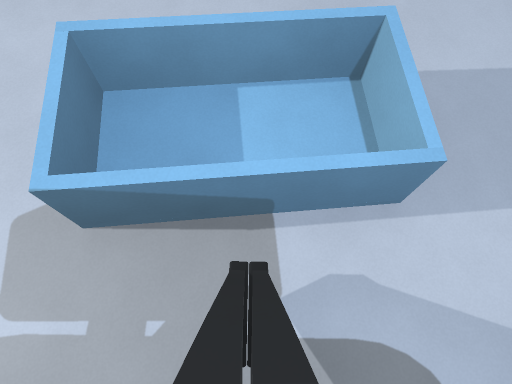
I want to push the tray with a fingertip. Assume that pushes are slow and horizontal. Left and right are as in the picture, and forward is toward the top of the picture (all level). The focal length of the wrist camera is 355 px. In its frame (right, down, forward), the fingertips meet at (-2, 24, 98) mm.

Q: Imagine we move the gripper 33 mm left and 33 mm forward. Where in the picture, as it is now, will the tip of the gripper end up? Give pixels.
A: (142, 171)

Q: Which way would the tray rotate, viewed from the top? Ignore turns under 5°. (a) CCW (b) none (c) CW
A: c
